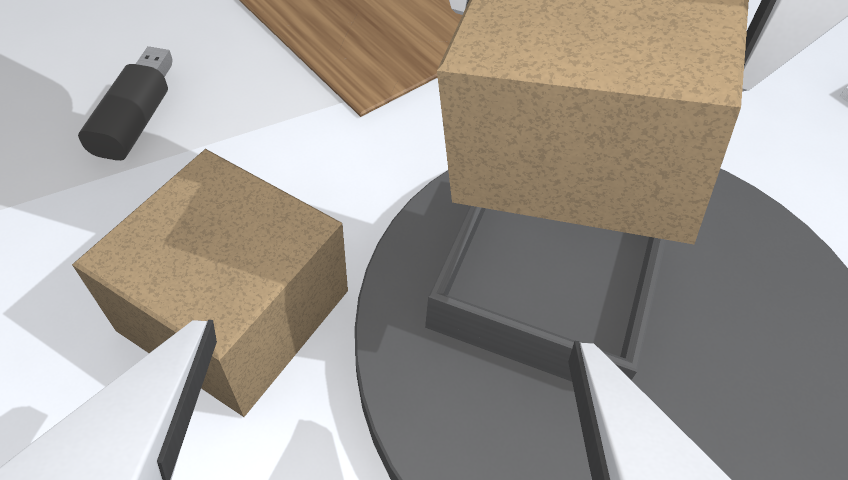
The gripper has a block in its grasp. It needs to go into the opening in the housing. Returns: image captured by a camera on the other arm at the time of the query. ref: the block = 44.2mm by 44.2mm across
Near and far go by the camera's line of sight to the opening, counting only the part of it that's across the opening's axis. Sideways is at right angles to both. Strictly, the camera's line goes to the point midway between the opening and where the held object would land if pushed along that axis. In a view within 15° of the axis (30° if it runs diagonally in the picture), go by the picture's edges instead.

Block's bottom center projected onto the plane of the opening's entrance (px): (547, 260)
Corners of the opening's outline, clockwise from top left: (500, 163), (660, 214), (627, 355), (443, 290)
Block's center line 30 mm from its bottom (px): (602, 13)
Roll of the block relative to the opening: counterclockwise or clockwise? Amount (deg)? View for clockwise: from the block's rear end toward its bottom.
Counterclockwise, 3.5 degrees
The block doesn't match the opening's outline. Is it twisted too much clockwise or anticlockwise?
anticlockwise
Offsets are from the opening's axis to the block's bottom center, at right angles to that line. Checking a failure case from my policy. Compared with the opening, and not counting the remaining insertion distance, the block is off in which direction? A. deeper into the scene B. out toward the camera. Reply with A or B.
B
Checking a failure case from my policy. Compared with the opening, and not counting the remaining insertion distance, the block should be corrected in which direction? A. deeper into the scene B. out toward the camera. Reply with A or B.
A
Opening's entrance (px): (557, 250)
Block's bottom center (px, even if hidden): (587, 141)
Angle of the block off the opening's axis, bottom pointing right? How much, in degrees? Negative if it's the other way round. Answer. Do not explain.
8.7
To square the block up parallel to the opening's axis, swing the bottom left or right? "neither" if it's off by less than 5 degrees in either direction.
Left
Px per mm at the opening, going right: 4.0
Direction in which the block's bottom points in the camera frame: [0.11, 0.60, 0.79]
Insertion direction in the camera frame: [-0.05, 0.59, 0.81]
